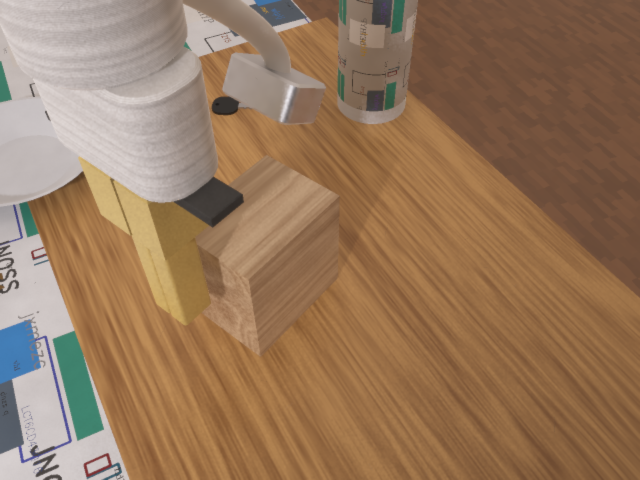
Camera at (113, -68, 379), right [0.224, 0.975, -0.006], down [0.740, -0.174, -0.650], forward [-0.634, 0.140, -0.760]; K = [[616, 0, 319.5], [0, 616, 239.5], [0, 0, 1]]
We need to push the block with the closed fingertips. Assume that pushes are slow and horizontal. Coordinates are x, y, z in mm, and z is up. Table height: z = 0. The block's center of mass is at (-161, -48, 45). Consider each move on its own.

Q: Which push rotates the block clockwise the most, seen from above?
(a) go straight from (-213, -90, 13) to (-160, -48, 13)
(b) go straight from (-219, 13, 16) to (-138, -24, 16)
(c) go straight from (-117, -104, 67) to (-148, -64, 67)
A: (b)

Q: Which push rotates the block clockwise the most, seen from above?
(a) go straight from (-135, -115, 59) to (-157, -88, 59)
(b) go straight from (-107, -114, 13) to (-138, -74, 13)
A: (a)

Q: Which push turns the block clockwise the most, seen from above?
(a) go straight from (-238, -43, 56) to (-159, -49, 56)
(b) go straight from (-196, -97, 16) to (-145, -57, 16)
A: (a)

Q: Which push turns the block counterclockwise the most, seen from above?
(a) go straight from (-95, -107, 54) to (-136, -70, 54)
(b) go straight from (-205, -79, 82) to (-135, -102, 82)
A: (b)
